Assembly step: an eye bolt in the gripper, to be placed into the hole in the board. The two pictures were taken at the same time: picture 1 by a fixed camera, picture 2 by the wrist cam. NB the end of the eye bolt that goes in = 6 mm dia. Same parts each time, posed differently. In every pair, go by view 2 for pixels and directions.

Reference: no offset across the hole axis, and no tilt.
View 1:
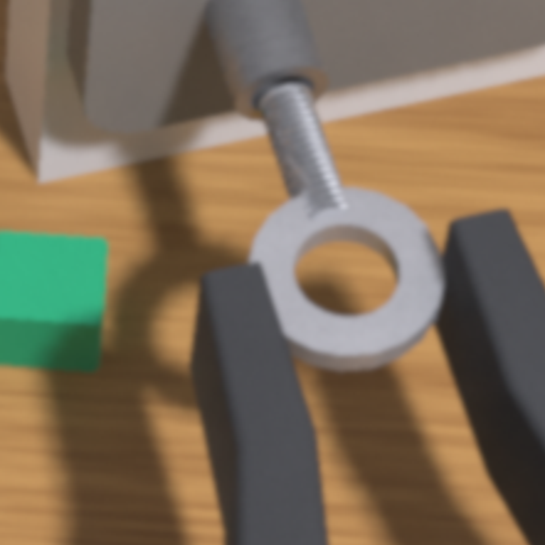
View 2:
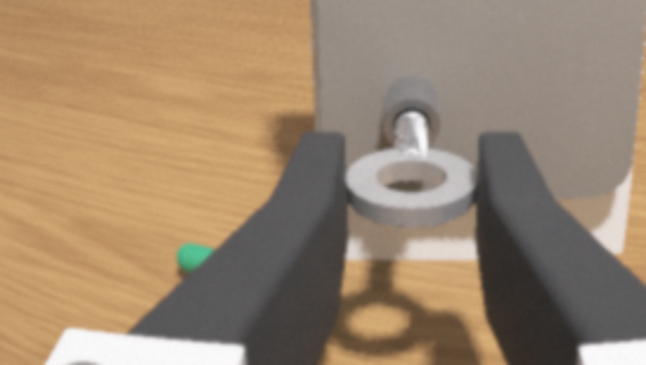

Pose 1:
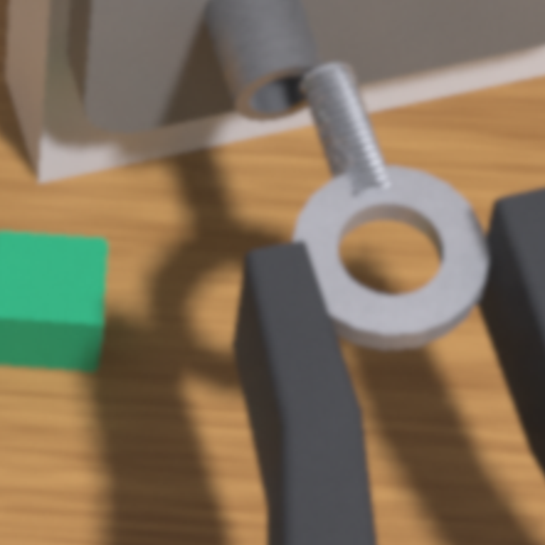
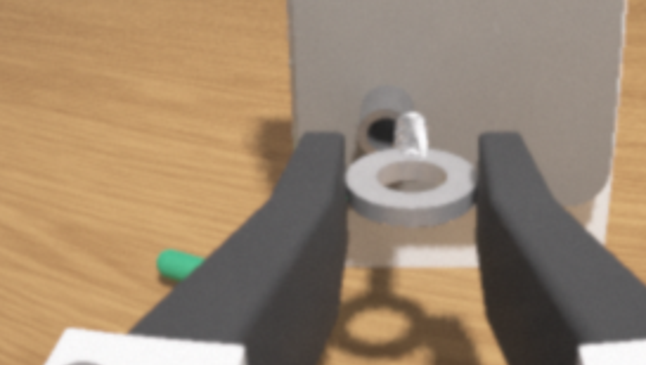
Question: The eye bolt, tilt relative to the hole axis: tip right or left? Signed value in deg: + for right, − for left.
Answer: 0
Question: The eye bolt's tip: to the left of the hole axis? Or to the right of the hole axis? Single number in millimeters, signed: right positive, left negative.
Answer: 5
